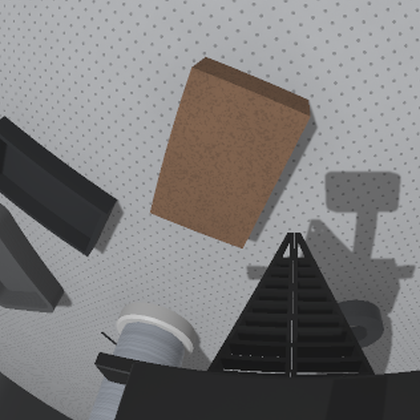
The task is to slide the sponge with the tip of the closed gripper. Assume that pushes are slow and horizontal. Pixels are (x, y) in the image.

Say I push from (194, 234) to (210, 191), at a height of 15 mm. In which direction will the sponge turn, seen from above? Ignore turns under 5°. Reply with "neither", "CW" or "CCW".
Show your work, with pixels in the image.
In the image, it goes mostly up.
The center of mass is at (223, 158).
The push's line passes through the center of mass.
Pushing up, through the center of mass, slides it with almost no turn.
Answer: neither
